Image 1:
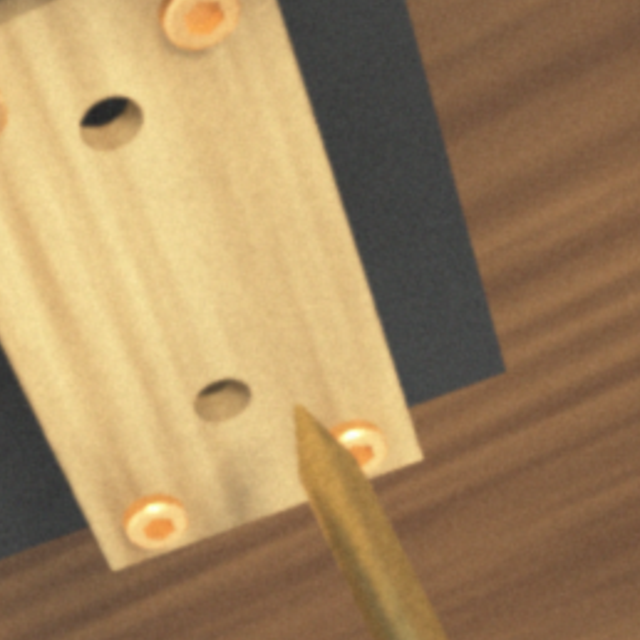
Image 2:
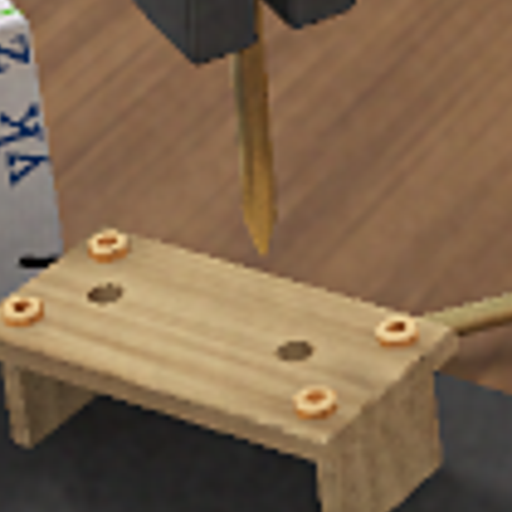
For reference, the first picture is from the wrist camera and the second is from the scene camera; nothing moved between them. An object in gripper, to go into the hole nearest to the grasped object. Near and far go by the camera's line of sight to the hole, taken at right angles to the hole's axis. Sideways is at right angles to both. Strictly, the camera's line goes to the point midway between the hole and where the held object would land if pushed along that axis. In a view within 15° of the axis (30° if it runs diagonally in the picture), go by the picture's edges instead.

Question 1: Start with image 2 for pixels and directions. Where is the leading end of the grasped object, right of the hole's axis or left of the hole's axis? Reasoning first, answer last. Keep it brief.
Tip at x=263, y=255, hole at x=294, y=351
Gap along the axis ≈ 10.6 mm
Pushed straight in, it lands at x=271, y=323
Its miss has a component of 19.3 px left
Scale that way ≈ 7.63 px/mm
Offset = 19.3 / 7.63 = 2.5 mm
Answer: Left
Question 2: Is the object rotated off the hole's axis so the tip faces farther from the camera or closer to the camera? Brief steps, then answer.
If it were straight, the object would be seen about 59° from end-on
It's seen about 52° from end-on
Its back end leans 59 - 52 = 7° closer to the camera, so its tip points farther from the camera
Answer: Farther
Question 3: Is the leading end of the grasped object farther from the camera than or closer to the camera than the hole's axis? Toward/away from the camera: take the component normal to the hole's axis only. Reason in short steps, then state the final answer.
Image 2: tip at x=263, y=255, hole at x=294, y=351
Image 1: tip at x=297, y=406, hole at x=222, y=400
Let g be the gap along the axis, d the offset away from image 2's camera, and s the offset to the right in image 2
s ≈ -2.5 mm
In image 2 it looks 13.1 mm out along the axis: 0.84 g + 0.54 d = 13.1
In image 1 it looks 2.8 mm out along the axis: 0.7 g - 0.41 d + 0.58 s = 2.8
Solving: g = 10.6 mm, d = 7.8 mm
Answer: Farther
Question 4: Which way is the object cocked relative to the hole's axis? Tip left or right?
Left
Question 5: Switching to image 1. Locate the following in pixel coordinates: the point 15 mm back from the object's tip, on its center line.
x=370, y=558
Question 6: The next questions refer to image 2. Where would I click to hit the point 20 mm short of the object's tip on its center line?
x=253, y=133
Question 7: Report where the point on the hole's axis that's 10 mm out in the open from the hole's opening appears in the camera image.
x=286, y=286
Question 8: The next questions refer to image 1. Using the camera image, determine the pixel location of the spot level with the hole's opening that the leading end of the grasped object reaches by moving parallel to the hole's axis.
x=248, y=327
